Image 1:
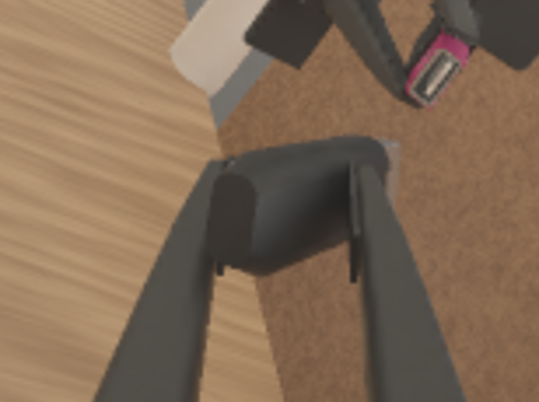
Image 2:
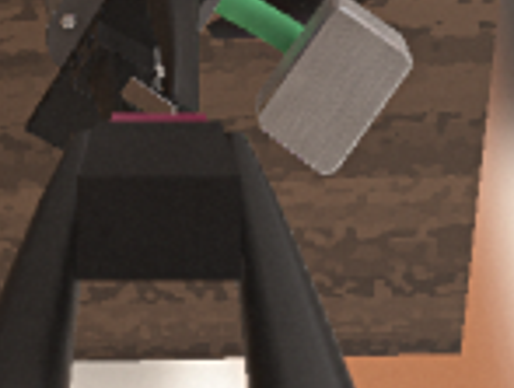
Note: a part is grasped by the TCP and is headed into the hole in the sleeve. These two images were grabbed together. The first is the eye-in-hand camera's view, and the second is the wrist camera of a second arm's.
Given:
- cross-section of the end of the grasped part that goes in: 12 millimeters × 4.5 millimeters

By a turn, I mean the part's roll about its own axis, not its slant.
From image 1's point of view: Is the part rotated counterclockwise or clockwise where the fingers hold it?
Clockwise

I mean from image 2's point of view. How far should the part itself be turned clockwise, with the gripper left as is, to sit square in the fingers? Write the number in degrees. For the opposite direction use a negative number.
6.8

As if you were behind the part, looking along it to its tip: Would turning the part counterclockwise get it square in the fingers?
Yes
